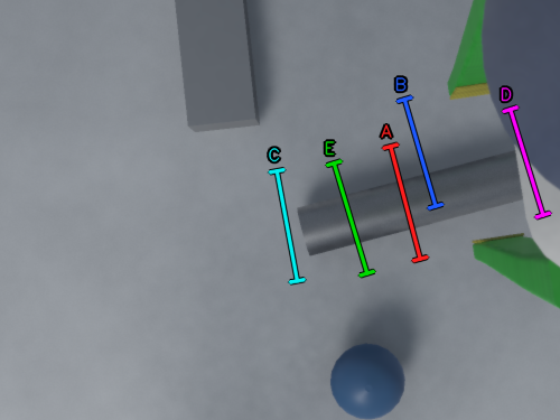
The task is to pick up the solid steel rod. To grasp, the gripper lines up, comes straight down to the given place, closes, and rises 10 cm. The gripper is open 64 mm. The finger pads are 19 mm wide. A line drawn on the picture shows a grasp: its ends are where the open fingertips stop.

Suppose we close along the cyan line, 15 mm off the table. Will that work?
No
